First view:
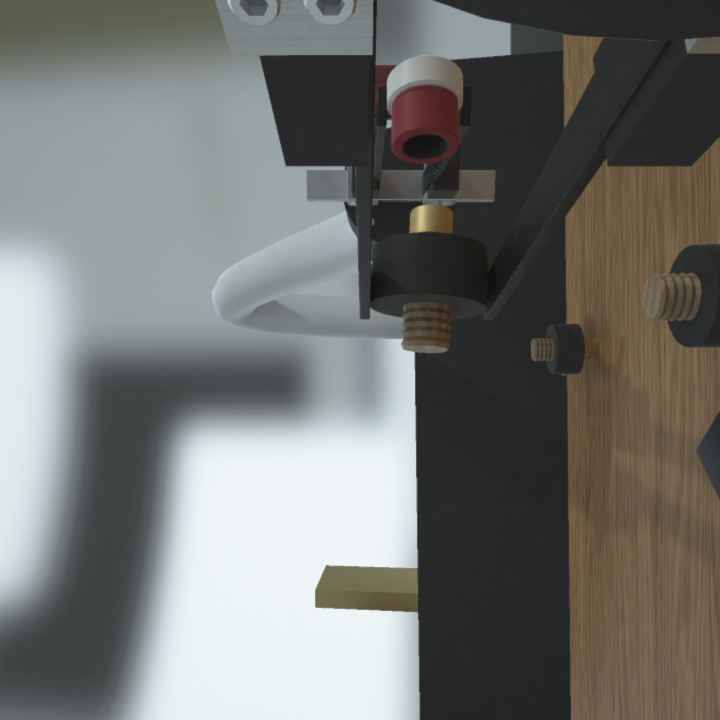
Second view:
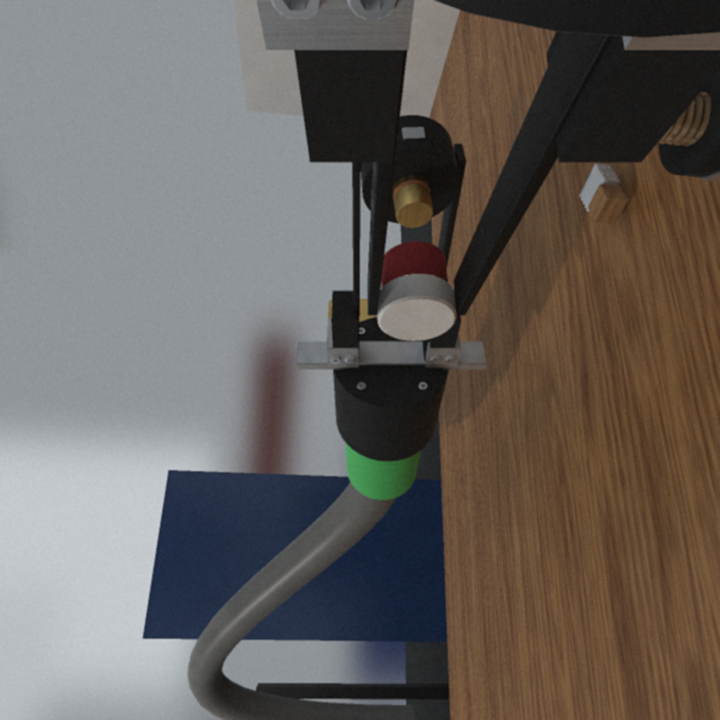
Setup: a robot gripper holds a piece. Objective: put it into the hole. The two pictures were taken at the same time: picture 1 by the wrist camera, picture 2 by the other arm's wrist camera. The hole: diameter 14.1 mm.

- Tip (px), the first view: [431, 212]
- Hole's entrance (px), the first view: [425, 147]
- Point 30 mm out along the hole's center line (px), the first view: [425, 235]
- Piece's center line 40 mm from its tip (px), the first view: [425, 335]
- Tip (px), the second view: [414, 215]
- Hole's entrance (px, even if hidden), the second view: [412, 262]
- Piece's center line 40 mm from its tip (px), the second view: [403, 141]
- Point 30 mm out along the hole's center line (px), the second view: [408, 200]
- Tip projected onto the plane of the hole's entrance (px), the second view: [418, 263]
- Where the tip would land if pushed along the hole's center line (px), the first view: [430, 146]
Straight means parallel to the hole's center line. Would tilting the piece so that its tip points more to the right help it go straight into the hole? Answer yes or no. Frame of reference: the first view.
no
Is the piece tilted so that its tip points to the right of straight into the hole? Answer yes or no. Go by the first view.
yes
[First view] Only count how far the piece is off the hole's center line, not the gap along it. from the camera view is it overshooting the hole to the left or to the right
to the right
